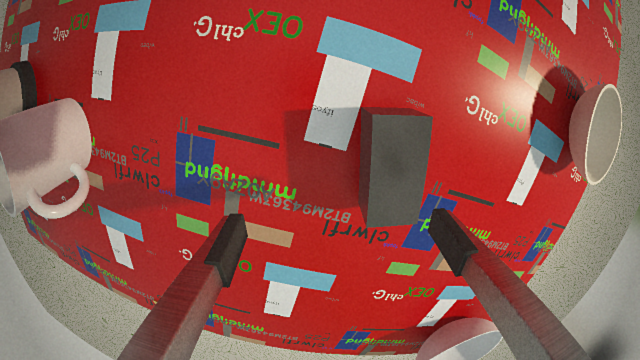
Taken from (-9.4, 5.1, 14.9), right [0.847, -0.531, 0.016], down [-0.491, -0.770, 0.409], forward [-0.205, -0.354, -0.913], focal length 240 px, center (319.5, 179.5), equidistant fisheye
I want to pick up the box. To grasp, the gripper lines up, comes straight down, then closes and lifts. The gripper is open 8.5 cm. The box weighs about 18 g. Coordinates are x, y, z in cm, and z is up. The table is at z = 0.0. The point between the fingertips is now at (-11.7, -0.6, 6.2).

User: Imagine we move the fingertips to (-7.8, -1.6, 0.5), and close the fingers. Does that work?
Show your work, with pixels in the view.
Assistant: Open fingertips: (326, 156) and (446, 157)
Their height above the table: 0.5 cm
Way in: clear.
The fingers overlap it by 2.7 cm from their tips.
Width at the pads: 3.3 cm
Once gripped, the pads press on it head-on.
Weight: about 18 g
Center of mass: (391, 165), 0.2 cm horizontally from the middle of where it's gripped
The pads can hold that.
Answer: Yes.

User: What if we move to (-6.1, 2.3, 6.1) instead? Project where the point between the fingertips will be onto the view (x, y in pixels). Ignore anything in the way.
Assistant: (426, 101)

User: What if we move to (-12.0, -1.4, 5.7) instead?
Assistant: (342, 233)

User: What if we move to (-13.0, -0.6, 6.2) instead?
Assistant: (317, 237)
